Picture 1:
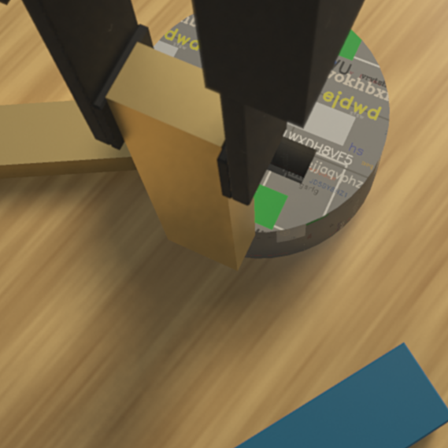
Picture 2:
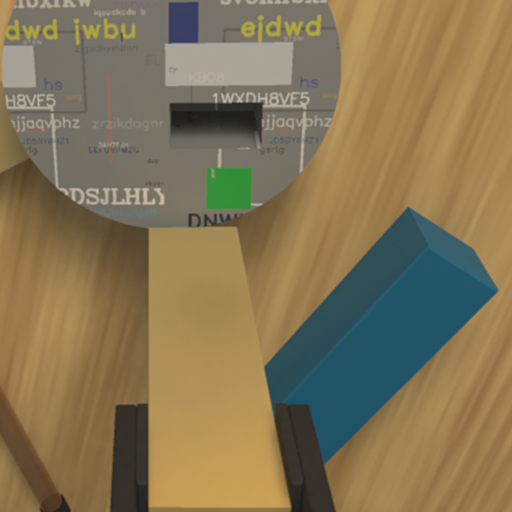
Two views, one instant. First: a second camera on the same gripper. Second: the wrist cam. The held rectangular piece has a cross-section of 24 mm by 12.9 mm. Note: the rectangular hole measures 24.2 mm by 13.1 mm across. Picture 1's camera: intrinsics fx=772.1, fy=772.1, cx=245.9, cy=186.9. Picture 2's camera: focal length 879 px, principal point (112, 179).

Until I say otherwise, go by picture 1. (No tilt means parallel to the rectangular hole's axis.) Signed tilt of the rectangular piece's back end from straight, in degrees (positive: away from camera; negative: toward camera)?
-2°
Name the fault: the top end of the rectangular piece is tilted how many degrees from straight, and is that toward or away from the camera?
2 degrees toward the camera
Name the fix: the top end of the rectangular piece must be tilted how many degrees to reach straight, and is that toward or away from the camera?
2 degrees away from the camera
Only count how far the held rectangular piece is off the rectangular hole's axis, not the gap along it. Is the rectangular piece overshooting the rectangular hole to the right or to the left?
left
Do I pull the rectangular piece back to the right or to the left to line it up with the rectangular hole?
right
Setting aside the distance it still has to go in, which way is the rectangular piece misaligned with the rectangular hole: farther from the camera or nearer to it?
Nearer
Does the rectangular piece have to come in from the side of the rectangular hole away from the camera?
No
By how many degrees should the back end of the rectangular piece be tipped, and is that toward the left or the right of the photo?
2°, toward the left.
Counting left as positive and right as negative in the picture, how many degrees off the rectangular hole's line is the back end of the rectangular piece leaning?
-2°
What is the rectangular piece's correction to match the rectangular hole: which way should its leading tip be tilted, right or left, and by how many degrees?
Right, 2 degrees
